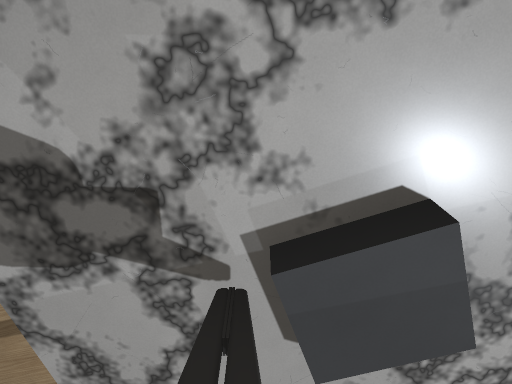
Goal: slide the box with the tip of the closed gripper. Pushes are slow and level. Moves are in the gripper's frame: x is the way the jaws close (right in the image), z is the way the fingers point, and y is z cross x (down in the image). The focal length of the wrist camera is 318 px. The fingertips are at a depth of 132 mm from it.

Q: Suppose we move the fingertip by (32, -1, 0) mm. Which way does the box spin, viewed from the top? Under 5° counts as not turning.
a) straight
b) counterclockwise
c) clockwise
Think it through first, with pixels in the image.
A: The push goes from (232, 295) to (309, 296).
In the image, it goes mostly right.
The center of mass is at (370, 295).
The push's line passes through the center of mass.
Pushing right, through the center of mass, slides it with almost no turn.
Answer: a
